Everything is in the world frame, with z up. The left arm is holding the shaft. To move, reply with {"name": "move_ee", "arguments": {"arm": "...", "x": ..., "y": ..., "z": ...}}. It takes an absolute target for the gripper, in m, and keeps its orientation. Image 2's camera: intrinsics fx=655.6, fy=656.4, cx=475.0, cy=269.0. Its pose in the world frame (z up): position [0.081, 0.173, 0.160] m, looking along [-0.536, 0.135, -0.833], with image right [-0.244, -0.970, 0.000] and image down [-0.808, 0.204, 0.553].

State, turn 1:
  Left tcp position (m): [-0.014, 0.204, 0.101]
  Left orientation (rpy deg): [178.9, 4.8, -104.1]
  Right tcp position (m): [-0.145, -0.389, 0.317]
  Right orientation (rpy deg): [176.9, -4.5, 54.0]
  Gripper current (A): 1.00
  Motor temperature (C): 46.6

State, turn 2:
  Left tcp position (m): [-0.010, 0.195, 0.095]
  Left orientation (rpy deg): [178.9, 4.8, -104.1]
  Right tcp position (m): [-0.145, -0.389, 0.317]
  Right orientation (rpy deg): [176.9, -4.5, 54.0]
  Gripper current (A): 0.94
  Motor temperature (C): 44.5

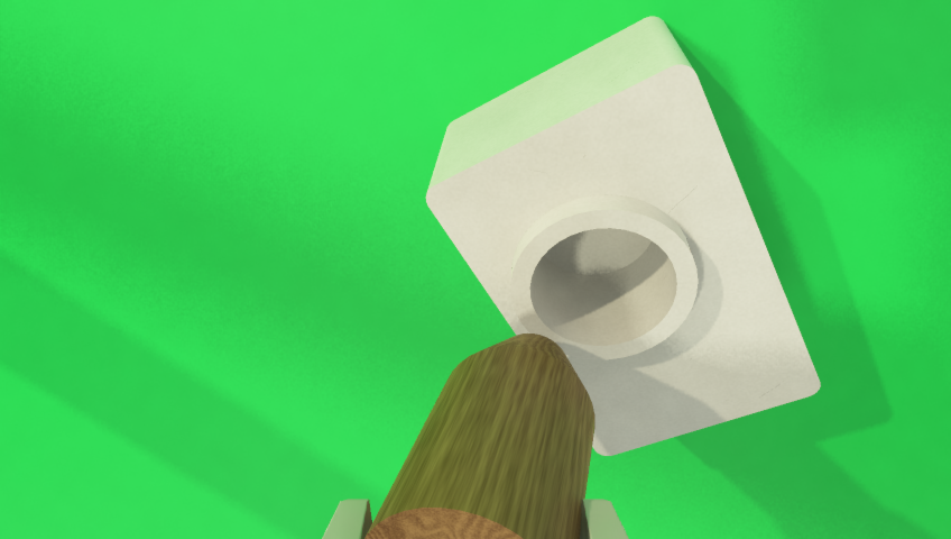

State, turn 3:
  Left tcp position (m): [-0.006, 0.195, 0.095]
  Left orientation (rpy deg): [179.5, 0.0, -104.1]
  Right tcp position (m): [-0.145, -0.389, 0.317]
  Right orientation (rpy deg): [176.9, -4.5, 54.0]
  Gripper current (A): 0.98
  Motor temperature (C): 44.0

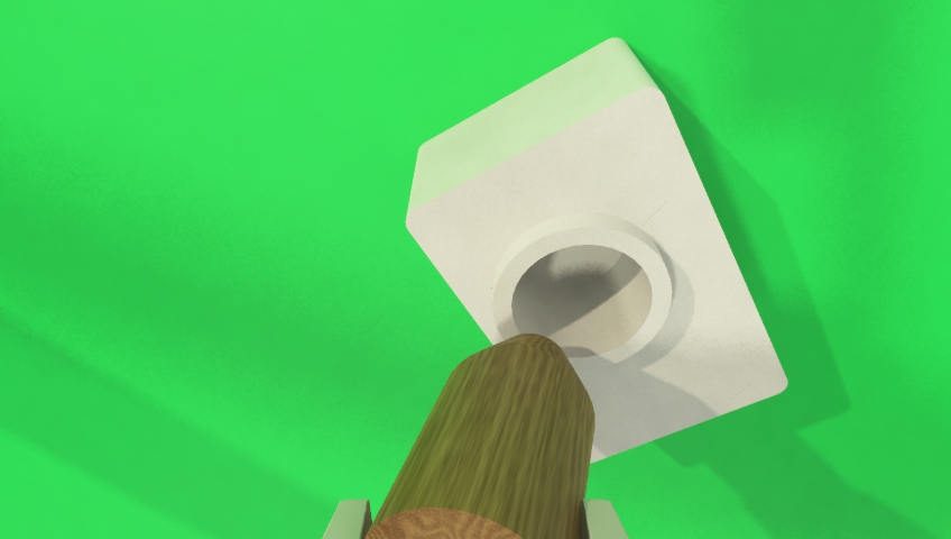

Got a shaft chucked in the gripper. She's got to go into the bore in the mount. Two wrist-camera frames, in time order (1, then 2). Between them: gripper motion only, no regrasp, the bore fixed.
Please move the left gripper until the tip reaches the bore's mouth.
{"name": "move_ee", "arguments": {"arm": "left", "x": 0.002, "y": 0.182, "z": 0.087}}
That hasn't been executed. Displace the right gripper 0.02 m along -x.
{"name": "move_ee", "arguments": {"arm": "right", "x": -0.165, "y": -0.389, "z": 0.317}}
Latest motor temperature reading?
44.0 C
